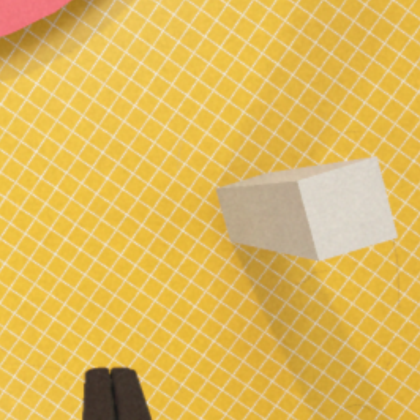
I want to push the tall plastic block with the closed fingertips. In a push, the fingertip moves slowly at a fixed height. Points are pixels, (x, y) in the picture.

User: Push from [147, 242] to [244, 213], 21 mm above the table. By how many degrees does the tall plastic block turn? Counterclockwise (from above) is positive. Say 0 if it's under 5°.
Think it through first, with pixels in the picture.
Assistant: In the picture, it goes mostly right.
The center of mass is at [287, 208]. Projected to the push's height, it's at [261, 207].
The push's line passes through the center of mass.
Pushing right, through the center of mass, slides it with almost no turn.
Answer: 0
